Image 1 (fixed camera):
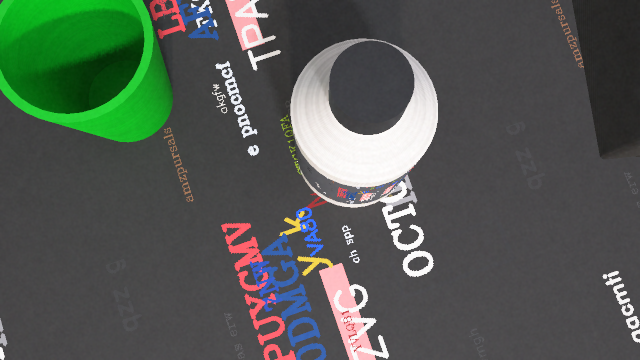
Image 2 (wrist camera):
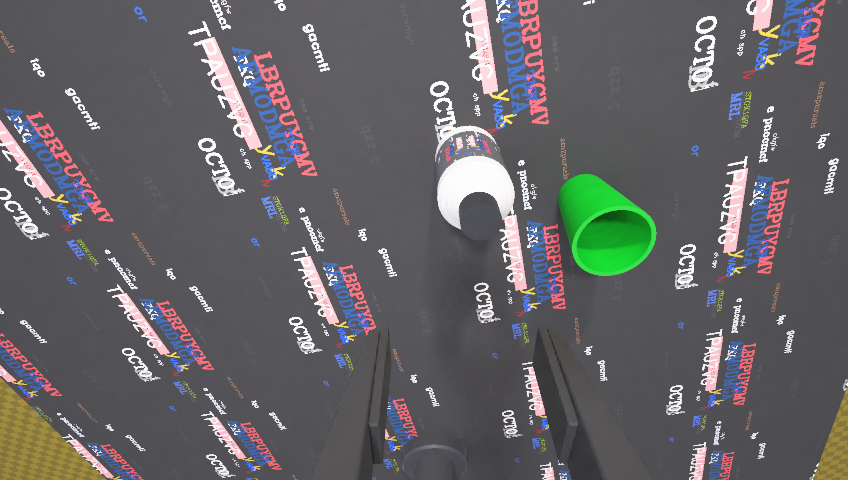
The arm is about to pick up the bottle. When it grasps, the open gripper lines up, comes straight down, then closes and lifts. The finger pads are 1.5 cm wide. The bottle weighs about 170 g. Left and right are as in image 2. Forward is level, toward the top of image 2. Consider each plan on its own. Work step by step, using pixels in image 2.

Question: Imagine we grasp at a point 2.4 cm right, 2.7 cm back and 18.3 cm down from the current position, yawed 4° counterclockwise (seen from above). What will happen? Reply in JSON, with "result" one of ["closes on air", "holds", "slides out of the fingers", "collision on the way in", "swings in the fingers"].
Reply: Open fingertips: (445, 183) and (508, 179)
Their height above the table: 10.1 cm
Way in: clear.
The fingers overlap it by 2.1 cm from their tips.
They meet a corner or a slope.
That's too steep for friction to hold.
Answer: {"result": "slides out of the fingers"}

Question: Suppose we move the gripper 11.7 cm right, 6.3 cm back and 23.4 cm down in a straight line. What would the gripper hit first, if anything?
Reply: Path of the gripper's tip: (462, 345) to (581, 197)
Height above the table: 28.4 cm to 5.1 cm
After 23.1 cm, a finger hits the cup at (603, 209).
Answer: The cup

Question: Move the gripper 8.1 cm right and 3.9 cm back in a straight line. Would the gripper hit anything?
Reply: Path of the gripper's tip: (462, 345) to (692, 430)
Height above the table: 28.4 cm to 28.4 cm
Nothing is in the way.
Answer: No.

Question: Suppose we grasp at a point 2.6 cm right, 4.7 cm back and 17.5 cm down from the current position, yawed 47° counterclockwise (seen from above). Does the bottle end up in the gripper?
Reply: Open fingertips: (457, 232) and (503, 191)
Their height above the table: 11.0 cm
Way in: clear.
The fingers overlap it by 1.2 cm from their tips.
Width at the pads: 2.7 cm
Once gripped, the pads press on it head-on.
Weight: about 170 g
Center of mass: (471, 179), 0.1 cm horizontally from the middle of where it's gripped
The pads can hold that.
Answer: Yes.

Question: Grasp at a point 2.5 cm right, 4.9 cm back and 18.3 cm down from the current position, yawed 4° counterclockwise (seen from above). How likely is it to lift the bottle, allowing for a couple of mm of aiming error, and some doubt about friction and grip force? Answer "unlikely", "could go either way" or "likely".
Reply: Open fingertips: (445, 211) and (506, 207)
Their height above the table: 10.1 cm
Way in: clear.
The fingers overlap it by 2.1 cm from their tips.
Width at the pads: 2.9 cm
Once gripped, the pads press on it about 20° from head-on.
Weight: about 170 g
Center of mass: (471, 179), 0.1 cm horizontally from the middle of where it's gripped
The pads can hold that.
Answer: likely

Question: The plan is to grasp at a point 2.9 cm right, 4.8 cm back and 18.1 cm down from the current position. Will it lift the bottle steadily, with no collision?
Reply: Open fingertips: (452, 209) and (513, 209)
Their height above the table: 10.3 cm
Way in: clear.
The fingers overlap it by 1.9 cm from their tips.
Width at the pads: 2.8 cm
Once gripped, the pads press on it head-on.
Weight: about 170 g
Center of mass: (471, 179), 0.1 cm horizontally from the middle of where it's gripped
The pads can hold that.
Answer: Yes.
